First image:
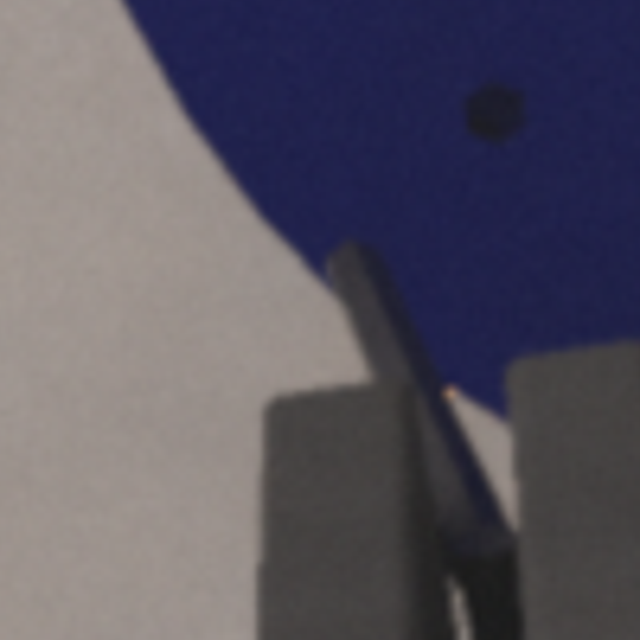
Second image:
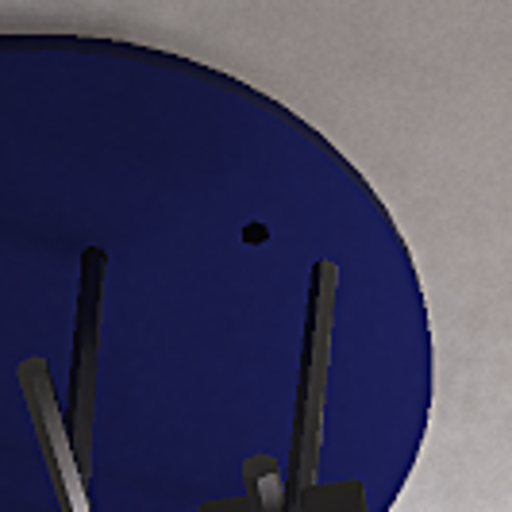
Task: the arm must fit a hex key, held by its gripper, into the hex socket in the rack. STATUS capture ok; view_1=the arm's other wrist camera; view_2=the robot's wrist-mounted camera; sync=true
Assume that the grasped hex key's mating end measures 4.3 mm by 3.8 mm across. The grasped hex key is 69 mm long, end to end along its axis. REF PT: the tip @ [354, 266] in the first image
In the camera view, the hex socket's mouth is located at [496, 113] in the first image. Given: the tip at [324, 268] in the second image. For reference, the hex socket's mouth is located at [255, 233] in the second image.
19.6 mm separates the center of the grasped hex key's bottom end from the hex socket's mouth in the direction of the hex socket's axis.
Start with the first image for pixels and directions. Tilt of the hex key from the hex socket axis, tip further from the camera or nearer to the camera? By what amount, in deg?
further, 5°

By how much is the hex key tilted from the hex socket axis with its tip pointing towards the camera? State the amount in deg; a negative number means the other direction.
-5

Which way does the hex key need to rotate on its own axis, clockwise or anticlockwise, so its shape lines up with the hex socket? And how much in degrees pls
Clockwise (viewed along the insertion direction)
clockwise, 1°

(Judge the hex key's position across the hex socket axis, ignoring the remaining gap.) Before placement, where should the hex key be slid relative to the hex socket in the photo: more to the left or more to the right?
It should be slid more to the right.

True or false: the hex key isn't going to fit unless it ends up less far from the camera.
True

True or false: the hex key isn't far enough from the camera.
False

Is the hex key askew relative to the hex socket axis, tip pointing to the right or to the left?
left

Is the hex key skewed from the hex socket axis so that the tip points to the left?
yes
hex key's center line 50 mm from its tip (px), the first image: [451, 483]
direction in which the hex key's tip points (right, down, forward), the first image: [-0.16, -0.39, 0.91]
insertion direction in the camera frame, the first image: [-0.02, -0.47, 0.88]
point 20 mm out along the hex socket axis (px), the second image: [259, 298]
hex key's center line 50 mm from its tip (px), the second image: [299, 499]
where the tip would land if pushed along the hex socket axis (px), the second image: [315, 205]
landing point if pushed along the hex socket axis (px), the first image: [361, 181]

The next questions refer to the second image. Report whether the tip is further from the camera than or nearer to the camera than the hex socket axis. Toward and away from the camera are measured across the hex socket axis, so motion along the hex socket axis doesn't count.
nearer

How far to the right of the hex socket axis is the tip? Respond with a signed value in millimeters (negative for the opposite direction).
10.7

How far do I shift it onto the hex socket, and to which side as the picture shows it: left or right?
10.7 mm to the left
